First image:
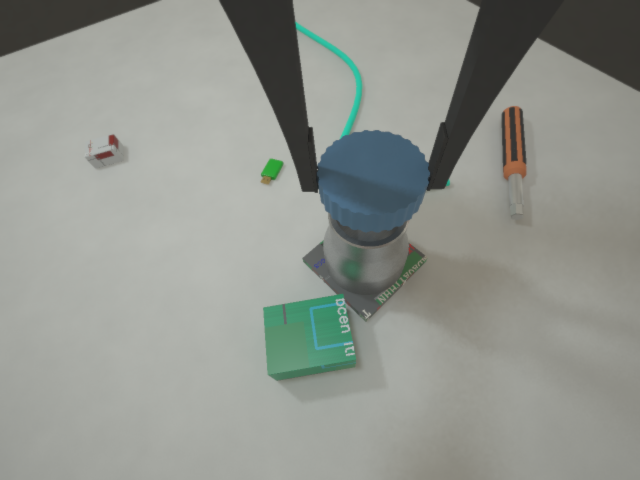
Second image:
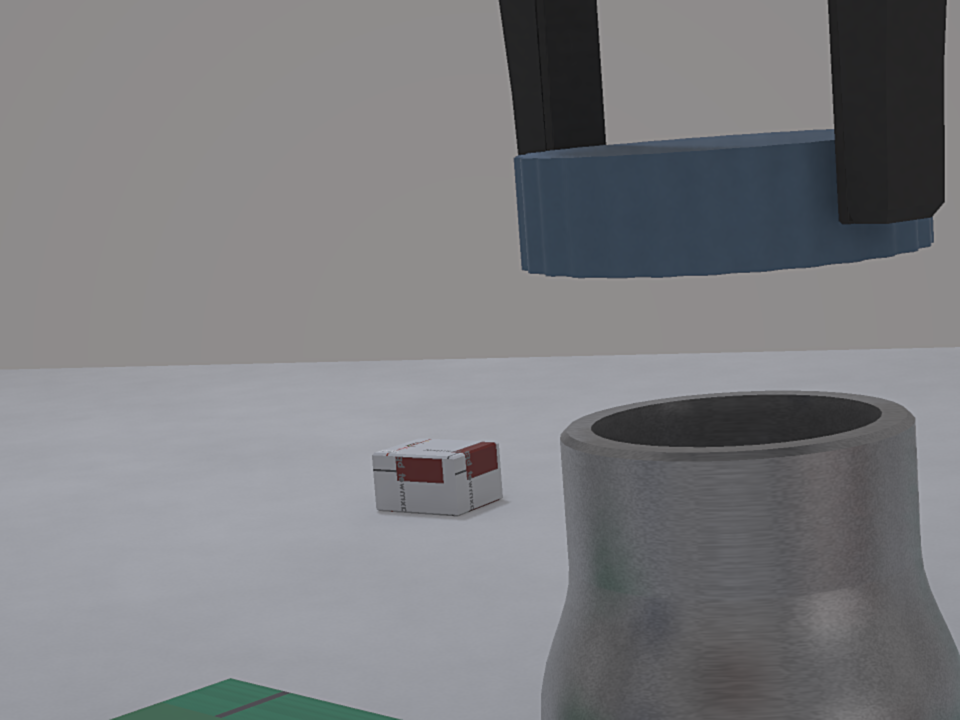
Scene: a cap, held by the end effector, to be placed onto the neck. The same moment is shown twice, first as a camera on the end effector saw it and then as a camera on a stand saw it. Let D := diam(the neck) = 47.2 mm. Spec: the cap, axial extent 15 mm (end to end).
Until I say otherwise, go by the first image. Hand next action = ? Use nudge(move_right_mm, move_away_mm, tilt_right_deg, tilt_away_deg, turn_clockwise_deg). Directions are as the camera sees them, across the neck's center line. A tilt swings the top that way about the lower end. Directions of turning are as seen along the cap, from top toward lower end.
nudge(0.1, 0.0, 0, 0, 0)
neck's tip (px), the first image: [368, 212]
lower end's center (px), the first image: [370, 188]
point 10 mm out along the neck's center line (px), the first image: [369, 202]
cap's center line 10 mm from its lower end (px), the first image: [371, 175]
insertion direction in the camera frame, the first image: [0.07, 0.50, 0.86]
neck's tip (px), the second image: [734, 419]
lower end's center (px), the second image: [724, 254]
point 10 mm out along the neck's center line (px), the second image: [730, 345]
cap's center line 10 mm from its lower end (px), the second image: [720, 178]
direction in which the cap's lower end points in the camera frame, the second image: [0.07, 0.99, 0.13]
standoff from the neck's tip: 22 mm
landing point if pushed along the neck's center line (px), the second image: [734, 419]
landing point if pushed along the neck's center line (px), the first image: [368, 212]
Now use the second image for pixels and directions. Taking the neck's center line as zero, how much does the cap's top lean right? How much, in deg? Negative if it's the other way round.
0.0
